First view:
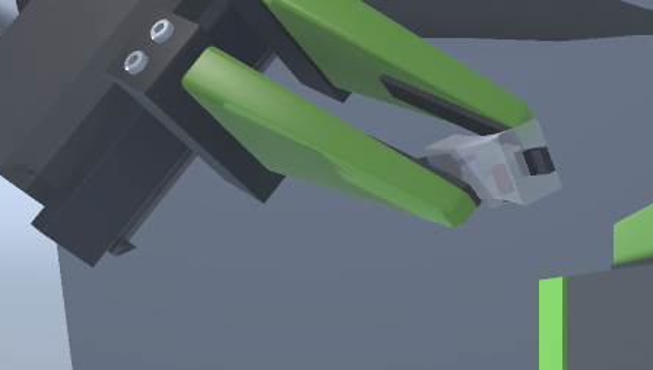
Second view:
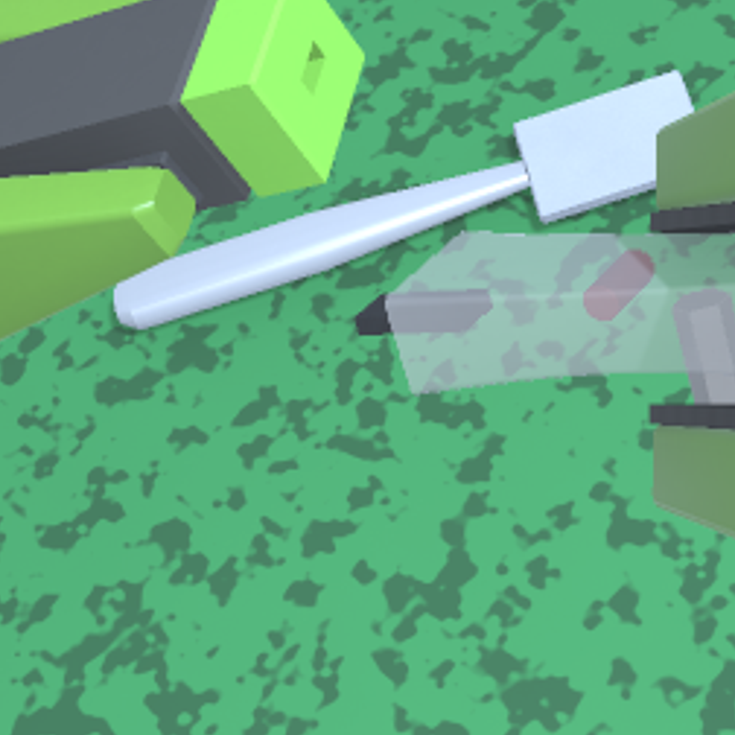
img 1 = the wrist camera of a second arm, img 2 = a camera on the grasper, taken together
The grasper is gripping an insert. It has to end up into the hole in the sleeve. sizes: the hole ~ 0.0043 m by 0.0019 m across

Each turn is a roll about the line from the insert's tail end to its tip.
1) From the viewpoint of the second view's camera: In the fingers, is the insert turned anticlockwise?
Yes
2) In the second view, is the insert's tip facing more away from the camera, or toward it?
Away
